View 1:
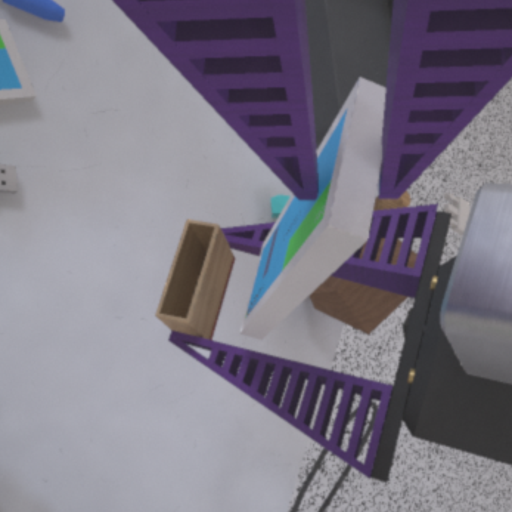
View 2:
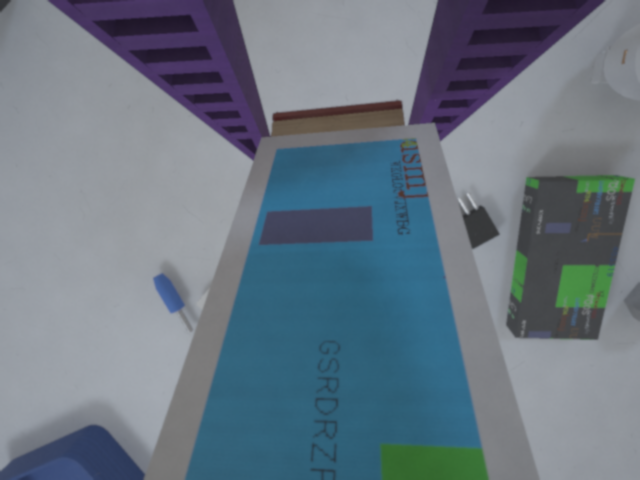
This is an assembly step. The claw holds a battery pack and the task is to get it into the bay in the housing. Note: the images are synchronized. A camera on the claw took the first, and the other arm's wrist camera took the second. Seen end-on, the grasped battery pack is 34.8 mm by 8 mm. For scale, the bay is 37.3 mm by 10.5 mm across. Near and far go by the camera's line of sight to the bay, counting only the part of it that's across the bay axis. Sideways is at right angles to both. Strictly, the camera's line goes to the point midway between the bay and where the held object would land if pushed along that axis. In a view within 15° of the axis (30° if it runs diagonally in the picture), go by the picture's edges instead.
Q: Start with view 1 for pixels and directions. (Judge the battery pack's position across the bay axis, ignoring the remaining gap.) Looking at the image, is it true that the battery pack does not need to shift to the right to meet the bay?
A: Yes
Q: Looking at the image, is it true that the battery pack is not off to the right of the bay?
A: No
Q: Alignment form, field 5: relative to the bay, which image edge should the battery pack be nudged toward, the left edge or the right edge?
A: Left edge
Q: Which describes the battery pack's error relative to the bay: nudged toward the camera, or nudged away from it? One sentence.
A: It's nudged toward the camera.
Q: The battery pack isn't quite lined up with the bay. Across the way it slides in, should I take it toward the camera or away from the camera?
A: away
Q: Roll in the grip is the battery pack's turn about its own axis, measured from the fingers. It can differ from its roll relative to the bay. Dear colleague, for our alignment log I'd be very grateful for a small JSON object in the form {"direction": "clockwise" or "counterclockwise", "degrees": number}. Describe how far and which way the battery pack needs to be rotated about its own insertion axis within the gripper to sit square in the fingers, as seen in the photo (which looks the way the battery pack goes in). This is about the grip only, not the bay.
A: {"direction": "counterclockwise", "degrees": 11}
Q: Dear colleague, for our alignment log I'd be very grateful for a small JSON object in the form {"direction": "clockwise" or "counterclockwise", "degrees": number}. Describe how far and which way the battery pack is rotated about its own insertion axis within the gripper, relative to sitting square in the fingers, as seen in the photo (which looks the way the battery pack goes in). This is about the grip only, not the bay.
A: {"direction": "clockwise", "degrees": 11}
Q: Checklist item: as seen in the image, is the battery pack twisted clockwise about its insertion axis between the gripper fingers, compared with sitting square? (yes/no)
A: Yes
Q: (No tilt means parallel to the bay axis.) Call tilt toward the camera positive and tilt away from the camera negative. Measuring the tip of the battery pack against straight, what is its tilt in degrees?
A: -14°
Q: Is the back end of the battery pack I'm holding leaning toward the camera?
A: Yes.
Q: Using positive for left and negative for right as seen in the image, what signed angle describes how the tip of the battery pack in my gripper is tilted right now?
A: 16°
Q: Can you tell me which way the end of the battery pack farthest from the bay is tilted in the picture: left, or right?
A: Right
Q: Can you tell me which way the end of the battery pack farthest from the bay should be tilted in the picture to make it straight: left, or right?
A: Left
